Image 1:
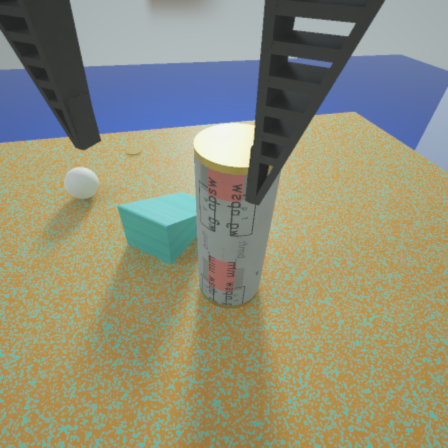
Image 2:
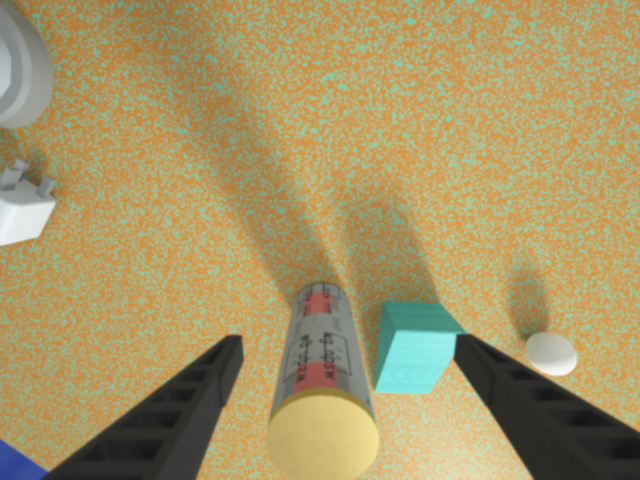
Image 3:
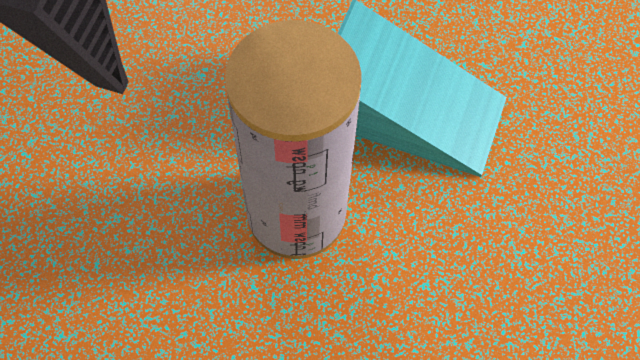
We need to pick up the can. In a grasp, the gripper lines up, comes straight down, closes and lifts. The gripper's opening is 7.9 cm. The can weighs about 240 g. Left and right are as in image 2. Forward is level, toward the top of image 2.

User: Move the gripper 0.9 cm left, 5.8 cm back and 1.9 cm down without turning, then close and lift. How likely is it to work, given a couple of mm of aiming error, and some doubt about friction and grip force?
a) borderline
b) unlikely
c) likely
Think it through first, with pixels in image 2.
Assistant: Open fingertips: (241, 428) and (403, 428)
Their height above the table: 12.7 cm
Way in: clear.
The fingers overlap it by 0.7 cm from their tips.
Width at the pads: 5.2 cm
Once gripped, the pads press on it head-on.
Weight: about 240 g
Center of mass: (321, 353), 0.1 cm horizontally from the middle of where it's gripped
The pads can hold that.
Answer: c

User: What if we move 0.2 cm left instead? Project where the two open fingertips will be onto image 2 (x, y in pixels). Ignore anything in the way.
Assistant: (237, 347) and (448, 346)
